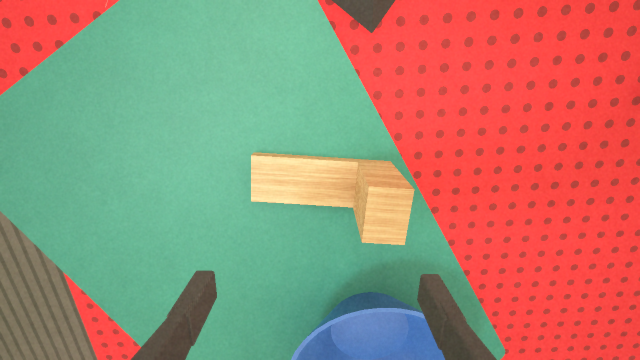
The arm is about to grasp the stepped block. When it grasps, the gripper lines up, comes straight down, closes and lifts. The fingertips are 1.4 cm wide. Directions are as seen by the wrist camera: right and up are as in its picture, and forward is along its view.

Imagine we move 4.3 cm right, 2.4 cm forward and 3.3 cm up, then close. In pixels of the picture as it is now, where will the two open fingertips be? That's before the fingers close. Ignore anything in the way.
(304, 213) and (479, 216)

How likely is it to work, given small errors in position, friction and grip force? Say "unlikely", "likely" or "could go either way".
unlikely

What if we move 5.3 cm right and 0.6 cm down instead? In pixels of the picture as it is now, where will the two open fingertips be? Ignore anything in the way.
(323, 295) and (525, 298)

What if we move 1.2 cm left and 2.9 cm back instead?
(160, 309) and (410, 312)
